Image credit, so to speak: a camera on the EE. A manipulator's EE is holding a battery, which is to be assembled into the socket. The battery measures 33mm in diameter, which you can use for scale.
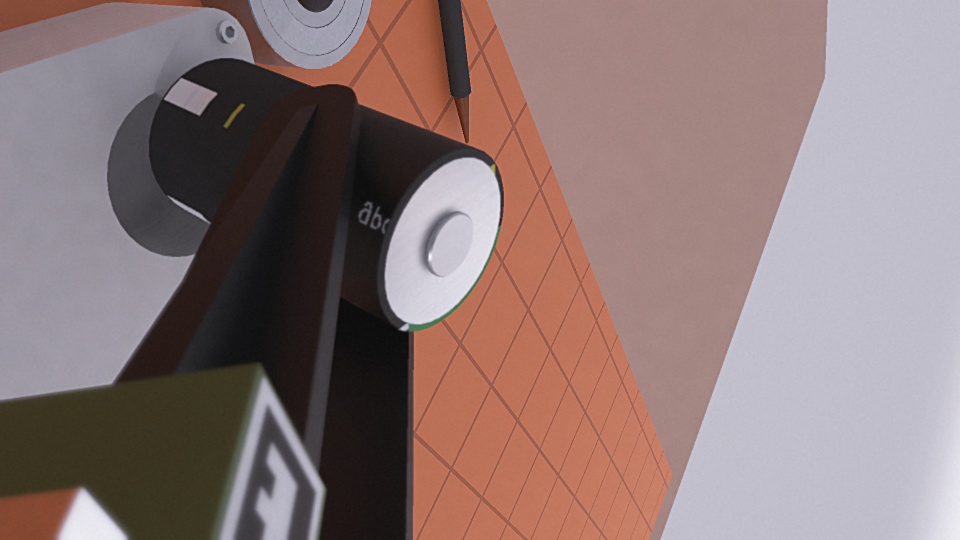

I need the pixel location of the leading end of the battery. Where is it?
[221, 137]
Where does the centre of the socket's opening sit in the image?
[187, 173]
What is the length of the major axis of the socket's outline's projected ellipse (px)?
172 px
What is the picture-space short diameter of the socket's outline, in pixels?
145 px
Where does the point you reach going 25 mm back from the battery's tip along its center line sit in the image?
[302, 175]
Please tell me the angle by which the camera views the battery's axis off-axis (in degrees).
40 degrees
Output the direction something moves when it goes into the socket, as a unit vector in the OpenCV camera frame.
[-0.84, -0.21, 0.50]
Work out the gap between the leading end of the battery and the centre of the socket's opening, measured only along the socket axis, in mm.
3.9 mm
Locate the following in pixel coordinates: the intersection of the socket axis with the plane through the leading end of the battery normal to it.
[199, 175]
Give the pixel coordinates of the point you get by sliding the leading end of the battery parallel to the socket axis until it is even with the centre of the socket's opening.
[208, 135]
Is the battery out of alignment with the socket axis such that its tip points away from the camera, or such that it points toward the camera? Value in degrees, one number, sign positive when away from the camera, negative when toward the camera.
1
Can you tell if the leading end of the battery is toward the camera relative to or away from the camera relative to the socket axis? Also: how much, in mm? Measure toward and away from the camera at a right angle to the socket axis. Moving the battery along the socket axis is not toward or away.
away, 3.6 mm
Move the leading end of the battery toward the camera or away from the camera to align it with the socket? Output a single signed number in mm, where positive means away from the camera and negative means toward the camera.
-3.6
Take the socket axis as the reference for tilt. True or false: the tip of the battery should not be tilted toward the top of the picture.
True
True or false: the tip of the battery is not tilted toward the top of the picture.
False
